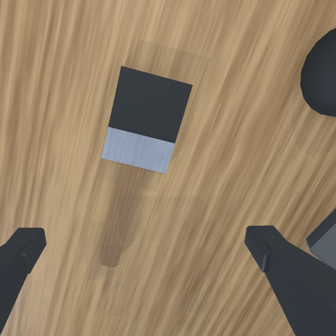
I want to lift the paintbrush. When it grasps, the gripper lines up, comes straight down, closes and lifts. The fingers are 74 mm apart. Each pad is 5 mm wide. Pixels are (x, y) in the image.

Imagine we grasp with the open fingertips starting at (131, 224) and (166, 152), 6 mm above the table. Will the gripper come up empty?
Yes
